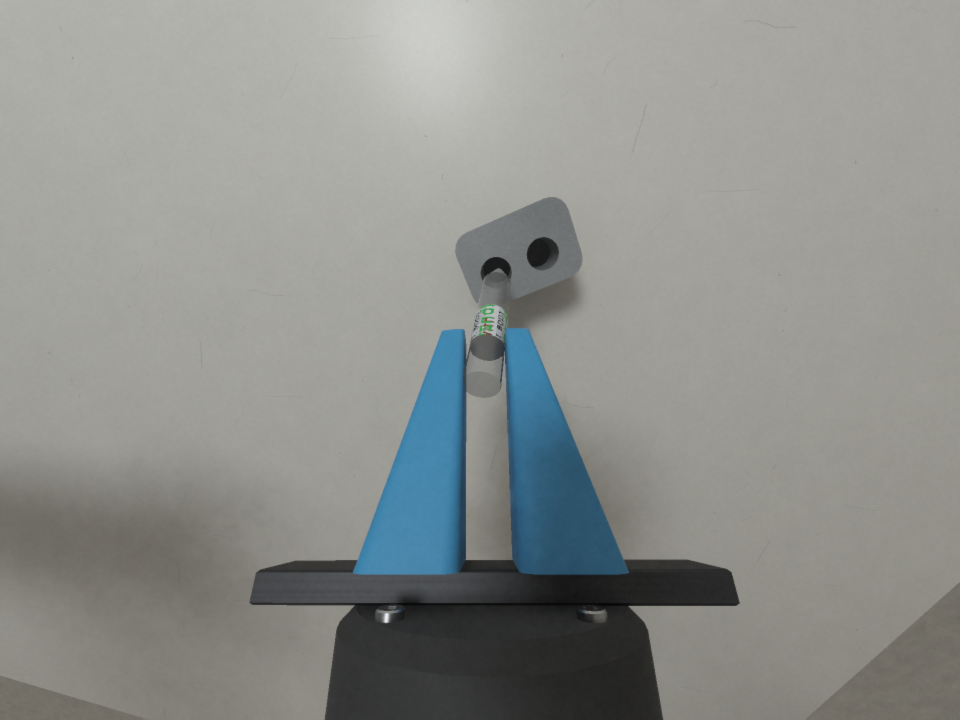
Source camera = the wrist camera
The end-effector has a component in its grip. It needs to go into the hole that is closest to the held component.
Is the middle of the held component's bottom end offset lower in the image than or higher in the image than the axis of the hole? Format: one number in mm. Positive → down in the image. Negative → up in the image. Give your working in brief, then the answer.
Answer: Tip at (498, 271), hole at (496, 273)
Gap along the axis ≈ 10.3 mm
Pushed straight in, it lands at (498, 269)
Its miss has a component of 3.4 px up in the image
Scale that way ≈ 2.58 px/mm
Offset = 3.4 / 2.58 = 1.3 mm
Final answer: -1.3
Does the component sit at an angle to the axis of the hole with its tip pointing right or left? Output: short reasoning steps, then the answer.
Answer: Tip at (498, 271)
50 mm back along its center line: (484, 368)
If it were straight, that would be at (498, 286)
The difference has a component of 13.6 px left
At about 4.0 px/mm, that's 13.6 / 4.0 = 3.4 mm
Its back end leans asin(3.4 / 50) = 4° that way, so its tip points right
Final answer: right
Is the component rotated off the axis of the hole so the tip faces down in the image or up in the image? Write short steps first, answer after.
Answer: Tip at (498, 271)
50 mm back along its center line: (484, 368)
If it were straight, that would be at (498, 286)
The difference has a component of 86.3 px down in the image
At about 3.91 px/mm, that's 86.3 / 3.91 = 22.1 mm
Its back end leans asin(22.1 / 50) = 26° that way, so its tip points up in the image
Final answer: up
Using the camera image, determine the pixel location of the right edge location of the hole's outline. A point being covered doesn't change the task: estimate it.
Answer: (511, 273)
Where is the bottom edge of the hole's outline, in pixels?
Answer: (495, 288)
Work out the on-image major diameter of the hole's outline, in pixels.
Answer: 32
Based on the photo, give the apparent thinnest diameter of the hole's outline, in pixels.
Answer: 31
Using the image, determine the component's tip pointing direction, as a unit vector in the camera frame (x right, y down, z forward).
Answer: [0.12, -0.69, 0.71]
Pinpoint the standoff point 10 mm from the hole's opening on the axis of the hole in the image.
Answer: (495, 275)
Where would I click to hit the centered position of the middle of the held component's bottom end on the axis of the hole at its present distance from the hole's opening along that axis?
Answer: (495, 275)
